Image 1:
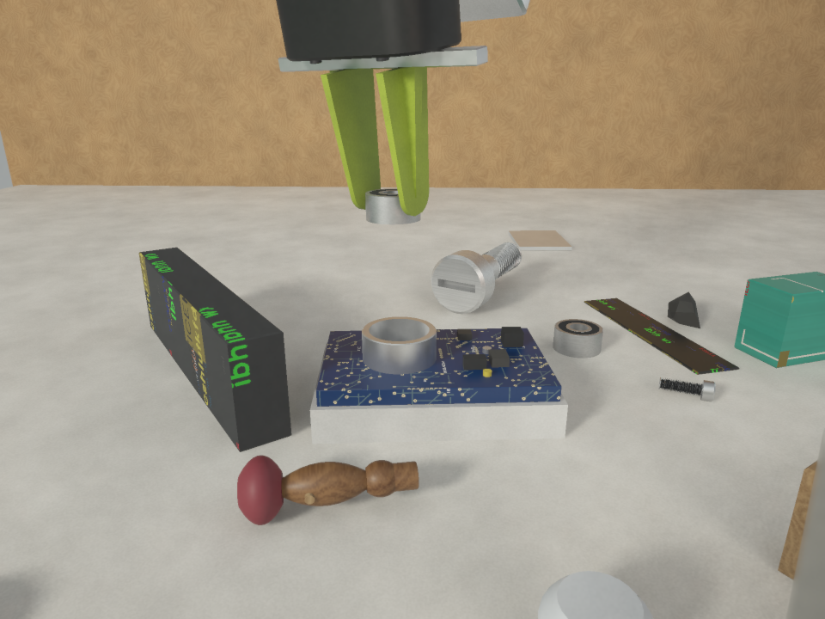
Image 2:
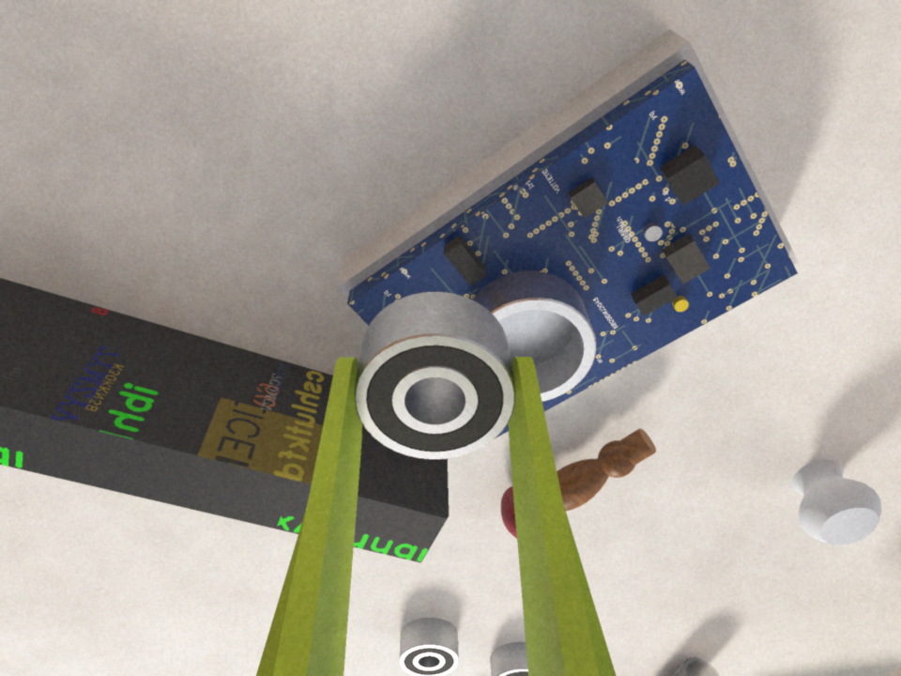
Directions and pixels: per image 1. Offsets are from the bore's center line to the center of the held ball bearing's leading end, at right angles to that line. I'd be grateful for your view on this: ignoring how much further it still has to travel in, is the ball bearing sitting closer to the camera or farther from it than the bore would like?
farther
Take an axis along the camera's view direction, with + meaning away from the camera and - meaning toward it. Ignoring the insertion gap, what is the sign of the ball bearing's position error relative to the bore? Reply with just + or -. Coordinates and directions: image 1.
+
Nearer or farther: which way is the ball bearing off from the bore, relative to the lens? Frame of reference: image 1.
Farther
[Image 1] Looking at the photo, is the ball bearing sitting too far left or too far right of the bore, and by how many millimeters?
Too far left, 2 mm
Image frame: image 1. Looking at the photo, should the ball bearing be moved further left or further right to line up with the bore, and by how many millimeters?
Further right, 2 mm
